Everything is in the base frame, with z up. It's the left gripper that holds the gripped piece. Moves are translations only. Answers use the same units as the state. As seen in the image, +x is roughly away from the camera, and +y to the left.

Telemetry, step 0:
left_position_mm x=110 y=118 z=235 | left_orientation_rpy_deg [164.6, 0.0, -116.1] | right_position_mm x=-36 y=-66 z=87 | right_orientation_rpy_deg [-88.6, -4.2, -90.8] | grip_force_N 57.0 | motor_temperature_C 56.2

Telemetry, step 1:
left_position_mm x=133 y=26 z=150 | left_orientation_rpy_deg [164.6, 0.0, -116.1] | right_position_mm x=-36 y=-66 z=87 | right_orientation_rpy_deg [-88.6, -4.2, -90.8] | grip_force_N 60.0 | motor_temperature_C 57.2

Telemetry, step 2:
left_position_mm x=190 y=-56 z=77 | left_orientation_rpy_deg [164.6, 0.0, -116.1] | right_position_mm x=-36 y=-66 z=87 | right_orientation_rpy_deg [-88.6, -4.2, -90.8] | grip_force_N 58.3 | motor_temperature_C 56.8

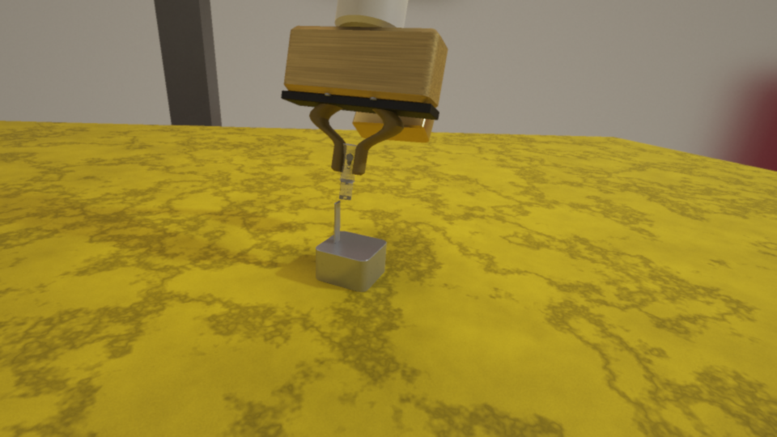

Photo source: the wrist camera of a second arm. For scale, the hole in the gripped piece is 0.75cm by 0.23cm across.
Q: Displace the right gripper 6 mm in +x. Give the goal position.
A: x=-30 y=-66 z=87
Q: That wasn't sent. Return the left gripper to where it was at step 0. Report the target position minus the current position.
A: x=-80 y=174 z=158
